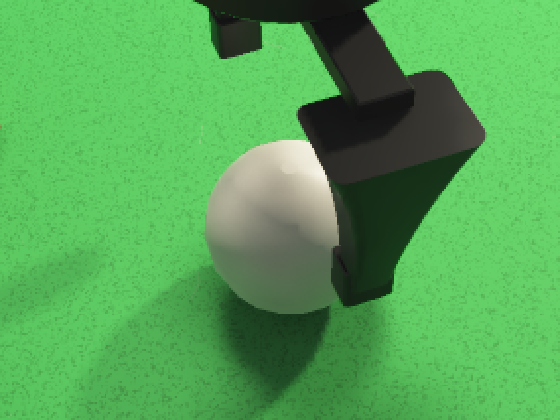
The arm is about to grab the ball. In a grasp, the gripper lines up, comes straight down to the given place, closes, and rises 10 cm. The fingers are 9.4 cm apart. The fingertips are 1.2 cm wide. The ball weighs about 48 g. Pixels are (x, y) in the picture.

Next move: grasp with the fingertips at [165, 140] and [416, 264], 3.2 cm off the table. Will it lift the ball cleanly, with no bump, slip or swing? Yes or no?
Yes
